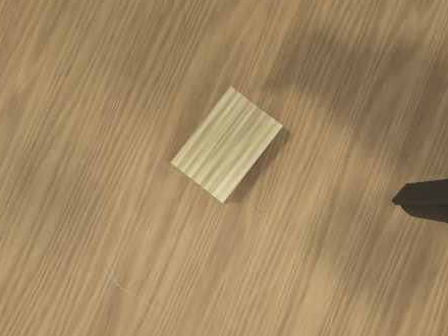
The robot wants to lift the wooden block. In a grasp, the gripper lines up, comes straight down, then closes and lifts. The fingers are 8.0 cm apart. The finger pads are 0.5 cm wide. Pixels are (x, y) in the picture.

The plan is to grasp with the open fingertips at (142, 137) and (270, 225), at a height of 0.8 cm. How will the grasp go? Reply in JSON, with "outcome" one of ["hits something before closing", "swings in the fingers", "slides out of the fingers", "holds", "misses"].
{"outcome": "holds"}
